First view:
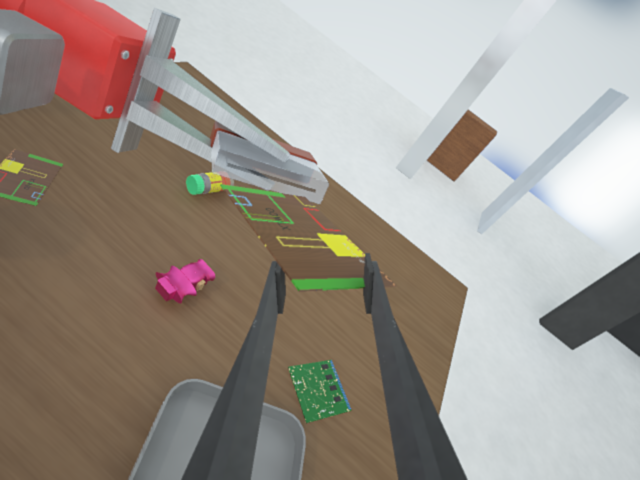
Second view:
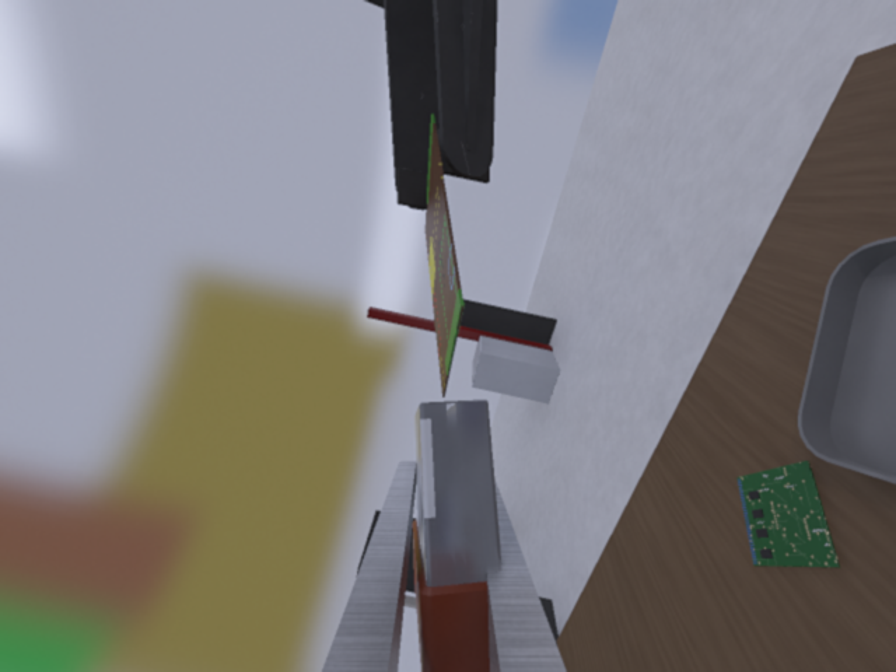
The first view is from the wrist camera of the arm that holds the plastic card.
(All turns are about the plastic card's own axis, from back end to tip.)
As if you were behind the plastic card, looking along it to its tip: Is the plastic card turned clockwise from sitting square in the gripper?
yes
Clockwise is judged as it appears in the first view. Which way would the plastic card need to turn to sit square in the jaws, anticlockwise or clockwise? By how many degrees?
26.1° anticlockwise
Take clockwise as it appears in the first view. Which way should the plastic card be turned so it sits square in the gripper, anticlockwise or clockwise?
anticlockwise
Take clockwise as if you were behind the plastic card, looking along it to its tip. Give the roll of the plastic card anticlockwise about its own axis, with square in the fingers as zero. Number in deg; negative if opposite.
-26.1
